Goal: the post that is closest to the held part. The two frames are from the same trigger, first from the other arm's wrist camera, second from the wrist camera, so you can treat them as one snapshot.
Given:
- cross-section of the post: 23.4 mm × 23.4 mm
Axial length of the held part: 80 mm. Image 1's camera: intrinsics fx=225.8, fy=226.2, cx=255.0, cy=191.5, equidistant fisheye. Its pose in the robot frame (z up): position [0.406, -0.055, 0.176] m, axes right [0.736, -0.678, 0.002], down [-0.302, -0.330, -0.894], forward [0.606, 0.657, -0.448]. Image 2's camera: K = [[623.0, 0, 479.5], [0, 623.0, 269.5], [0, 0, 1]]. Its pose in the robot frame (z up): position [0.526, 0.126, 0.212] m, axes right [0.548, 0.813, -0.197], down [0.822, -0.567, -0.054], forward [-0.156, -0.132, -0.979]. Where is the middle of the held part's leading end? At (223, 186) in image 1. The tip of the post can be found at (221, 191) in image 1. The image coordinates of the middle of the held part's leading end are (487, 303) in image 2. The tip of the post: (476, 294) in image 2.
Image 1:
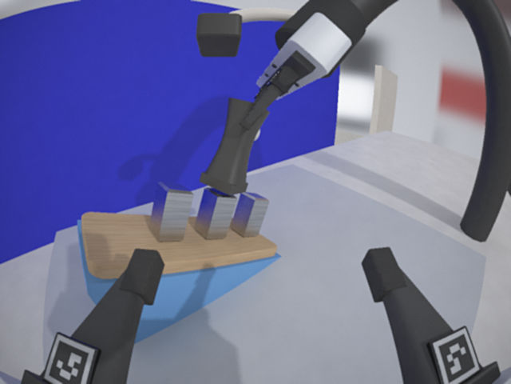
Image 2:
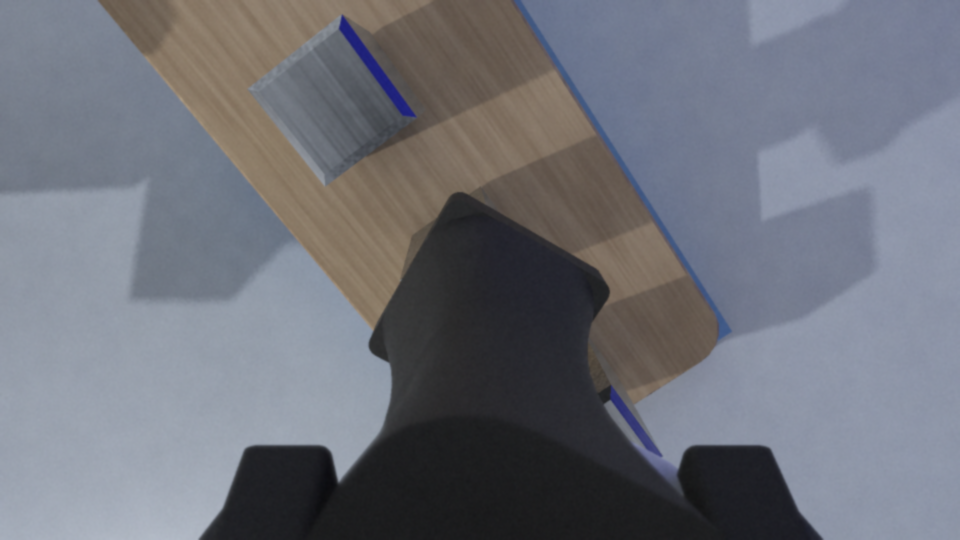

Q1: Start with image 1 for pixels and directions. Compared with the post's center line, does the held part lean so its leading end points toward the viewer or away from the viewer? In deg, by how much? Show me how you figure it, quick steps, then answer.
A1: If it were straight, the held part would be seen about 79° from end-on
It's seen about 77° from end-on
Its tail end leans 79 - 77 = 2° toward the viewer, so its leading end points away from the viewer
So: Away, 2°
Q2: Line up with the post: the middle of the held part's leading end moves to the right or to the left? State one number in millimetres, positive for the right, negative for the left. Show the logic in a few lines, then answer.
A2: Leading end at (223, 186), post at (221, 191)
Gap along the axis ≈ 4.3 mm
Pushed straight on, it lands at (221, 191)
Its miss has a component of 0.4 px to the right
Scale that way ≈ 1.06 px/mm
Offset = 0.4 / 1.06 = 0.4 mm
So: -0.4
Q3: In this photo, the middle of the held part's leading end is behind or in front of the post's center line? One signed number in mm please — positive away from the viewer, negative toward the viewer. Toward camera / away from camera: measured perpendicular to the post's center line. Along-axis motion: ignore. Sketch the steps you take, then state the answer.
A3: Image 1: leading end at (223, 186), post at (221, 191)
Image 2: leading end at (487, 303), post at (476, 294)
Let g be the gap along the axis, d the offset away from image 1's camera, and s the offset to the right in image 1
s ≈ 0.4 mm
In image 1 it looks 4.7 mm out along the axis: 0.98 g + 0.21 d = 4.7
In image 2 it looks 1.9 mm across the axis (right is positive): 0.98 d - 0.18 s = 1.9
Solving: g = 4.4 mm, d = 2.0 mm
So: +2.0
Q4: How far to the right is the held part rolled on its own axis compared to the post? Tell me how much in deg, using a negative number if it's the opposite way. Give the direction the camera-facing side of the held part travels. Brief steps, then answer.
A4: Across its leading end, its midline runs from (208, 180) to (239, 193)
Matched to the post, that would run from (213, 180) to (234, 193)
So it's rolled about 24° to the right
So: +24
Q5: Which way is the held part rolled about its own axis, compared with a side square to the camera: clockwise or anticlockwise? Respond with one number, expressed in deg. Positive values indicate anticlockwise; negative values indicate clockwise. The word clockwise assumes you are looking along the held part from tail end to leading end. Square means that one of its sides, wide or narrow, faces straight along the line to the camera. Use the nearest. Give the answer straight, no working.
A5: -26
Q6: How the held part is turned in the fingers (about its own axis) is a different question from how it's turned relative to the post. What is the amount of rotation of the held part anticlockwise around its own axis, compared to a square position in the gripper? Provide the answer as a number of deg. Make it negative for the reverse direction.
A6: -30
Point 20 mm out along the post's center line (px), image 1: (227, 171)
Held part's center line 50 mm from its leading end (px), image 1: (239, 135)
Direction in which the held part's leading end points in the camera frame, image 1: [-0.31, 0.93, 0.20]
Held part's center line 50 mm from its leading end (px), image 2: (491, 436)
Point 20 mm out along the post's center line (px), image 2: (480, 329)
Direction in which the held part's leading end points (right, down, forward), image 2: [0.00, -0.29, 0.96]
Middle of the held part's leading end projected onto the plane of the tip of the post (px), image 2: (486, 296)
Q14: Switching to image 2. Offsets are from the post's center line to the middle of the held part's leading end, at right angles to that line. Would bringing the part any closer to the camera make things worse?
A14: No
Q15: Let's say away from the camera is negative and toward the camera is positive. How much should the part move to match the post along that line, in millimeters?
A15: +0.8 mm
